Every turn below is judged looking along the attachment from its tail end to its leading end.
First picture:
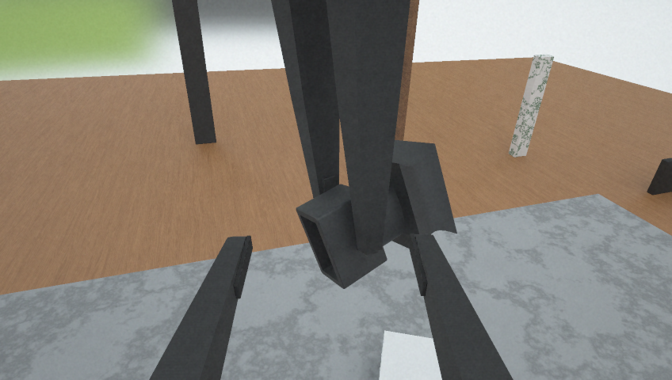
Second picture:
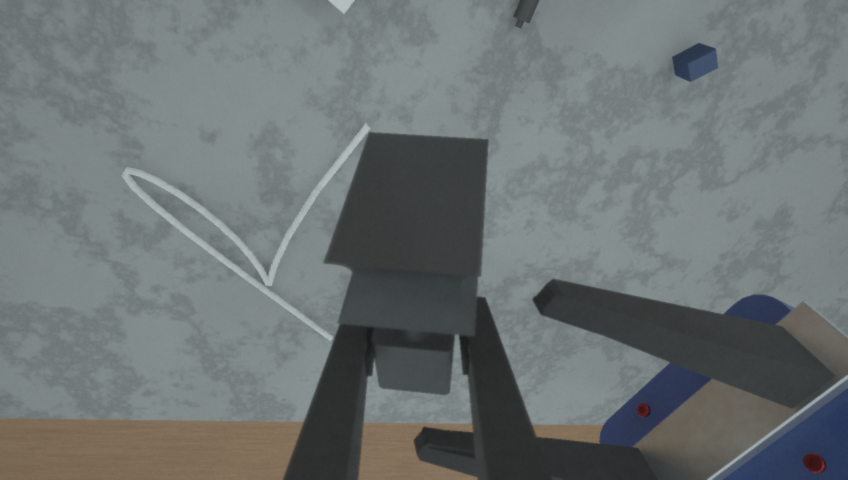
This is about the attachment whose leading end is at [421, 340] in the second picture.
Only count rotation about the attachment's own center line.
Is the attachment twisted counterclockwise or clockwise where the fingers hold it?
clockwise
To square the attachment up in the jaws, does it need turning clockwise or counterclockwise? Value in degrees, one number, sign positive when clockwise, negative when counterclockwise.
-7.7
